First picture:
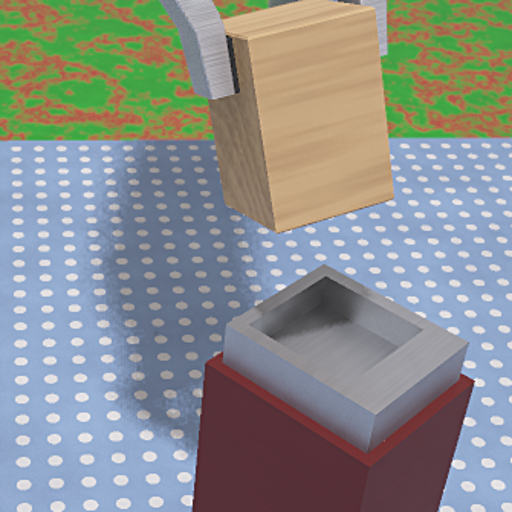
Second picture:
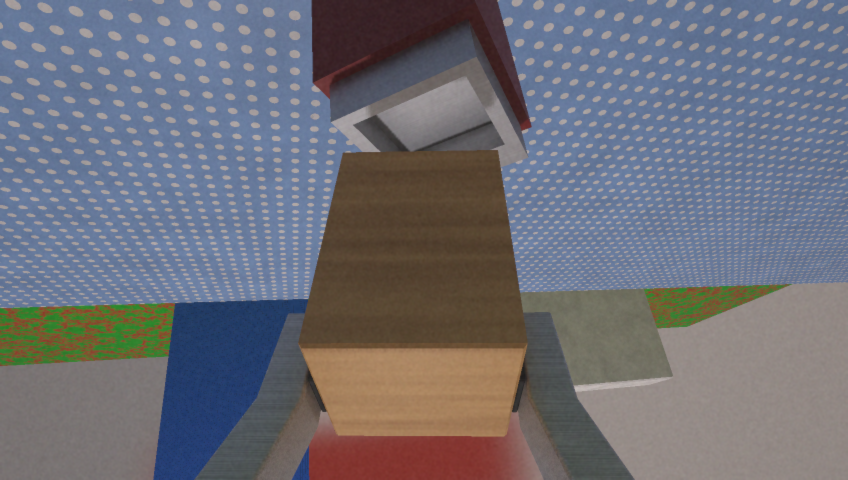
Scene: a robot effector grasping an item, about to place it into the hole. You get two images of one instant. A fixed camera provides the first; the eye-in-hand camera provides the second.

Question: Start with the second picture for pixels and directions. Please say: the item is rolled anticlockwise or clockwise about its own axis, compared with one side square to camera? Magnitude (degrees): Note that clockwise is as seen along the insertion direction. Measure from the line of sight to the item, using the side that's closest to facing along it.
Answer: Anticlockwise, 3 degrees
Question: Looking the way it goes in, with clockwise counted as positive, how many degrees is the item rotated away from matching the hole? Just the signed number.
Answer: +25
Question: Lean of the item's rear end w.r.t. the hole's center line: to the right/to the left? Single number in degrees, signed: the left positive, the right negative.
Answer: 6
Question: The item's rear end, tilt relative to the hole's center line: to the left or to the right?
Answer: Left
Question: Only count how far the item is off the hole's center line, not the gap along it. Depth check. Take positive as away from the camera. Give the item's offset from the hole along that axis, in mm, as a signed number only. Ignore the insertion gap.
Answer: -19
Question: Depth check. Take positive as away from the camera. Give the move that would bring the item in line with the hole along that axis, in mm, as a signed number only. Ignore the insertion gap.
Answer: +19
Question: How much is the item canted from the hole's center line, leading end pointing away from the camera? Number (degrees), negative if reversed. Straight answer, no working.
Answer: 19
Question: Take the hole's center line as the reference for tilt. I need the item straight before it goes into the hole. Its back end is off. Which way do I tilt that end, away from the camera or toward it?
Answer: Away from the camera.
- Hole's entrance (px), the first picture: [336, 327]
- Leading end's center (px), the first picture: [307, 202]
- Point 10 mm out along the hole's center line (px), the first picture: [340, 304]
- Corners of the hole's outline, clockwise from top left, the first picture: [248, 324], [325, 276], [423, 329], [348, 384]
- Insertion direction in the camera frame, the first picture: [-0.06, 0.77, 0.64]
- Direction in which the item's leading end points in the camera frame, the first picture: [0.17, 0.89, 0.42]
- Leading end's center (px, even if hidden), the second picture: [422, 207]
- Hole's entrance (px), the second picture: [433, 135]
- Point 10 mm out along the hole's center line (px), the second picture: [436, 156]
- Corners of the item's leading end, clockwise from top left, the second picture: [346, 153], [494, 150], [485, 251], [364, 252]
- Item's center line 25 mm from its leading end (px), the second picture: [421, 267]
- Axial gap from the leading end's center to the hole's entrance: 42 mm
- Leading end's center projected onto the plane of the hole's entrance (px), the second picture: [409, 104]
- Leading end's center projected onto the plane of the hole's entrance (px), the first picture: [292, 301]
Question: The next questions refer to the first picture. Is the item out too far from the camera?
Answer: Yes
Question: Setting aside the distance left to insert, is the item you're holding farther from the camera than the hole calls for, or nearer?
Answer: Farther
